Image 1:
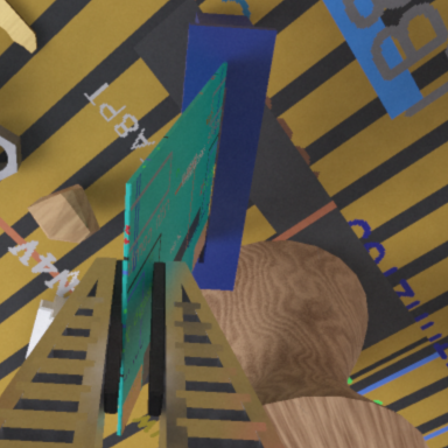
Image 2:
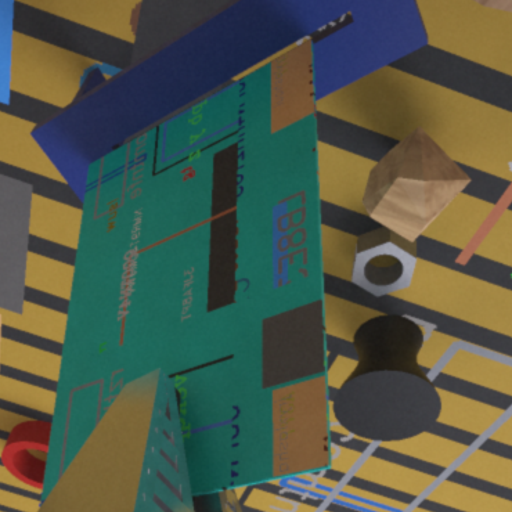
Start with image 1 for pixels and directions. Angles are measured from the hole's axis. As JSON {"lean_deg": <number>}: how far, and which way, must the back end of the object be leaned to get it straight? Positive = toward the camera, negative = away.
{"lean_deg": -4}

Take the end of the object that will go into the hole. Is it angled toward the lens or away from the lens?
Away from the lens

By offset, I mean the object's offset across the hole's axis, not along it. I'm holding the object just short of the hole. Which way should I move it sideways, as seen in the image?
Left.

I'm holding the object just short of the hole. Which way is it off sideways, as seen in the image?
Right.

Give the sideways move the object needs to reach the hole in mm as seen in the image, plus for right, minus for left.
-1.9 mm

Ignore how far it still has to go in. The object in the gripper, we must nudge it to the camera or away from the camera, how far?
Away from the camera, 7.0 mm.

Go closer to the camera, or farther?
Farther.

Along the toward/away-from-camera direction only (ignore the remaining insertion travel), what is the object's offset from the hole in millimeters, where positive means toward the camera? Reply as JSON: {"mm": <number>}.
{"mm": 7.0}

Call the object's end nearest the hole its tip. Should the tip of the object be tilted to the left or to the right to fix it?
The tip should be tilted to the left.
